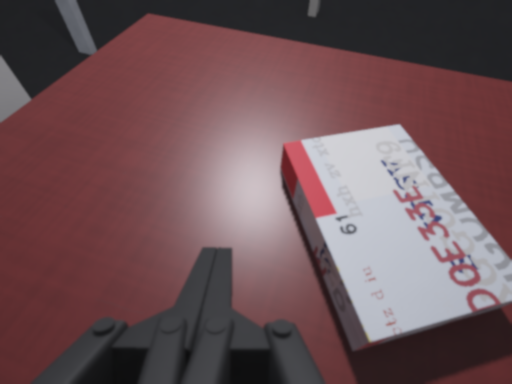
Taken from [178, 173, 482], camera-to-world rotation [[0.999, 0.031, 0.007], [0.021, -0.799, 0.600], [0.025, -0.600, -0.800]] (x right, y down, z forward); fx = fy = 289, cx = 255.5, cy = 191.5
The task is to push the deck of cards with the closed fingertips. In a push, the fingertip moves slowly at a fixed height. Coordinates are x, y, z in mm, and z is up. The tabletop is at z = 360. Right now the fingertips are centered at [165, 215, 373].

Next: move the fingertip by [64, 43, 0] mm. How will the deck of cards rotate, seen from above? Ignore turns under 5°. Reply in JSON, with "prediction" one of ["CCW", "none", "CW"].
{"prediction": "CW"}
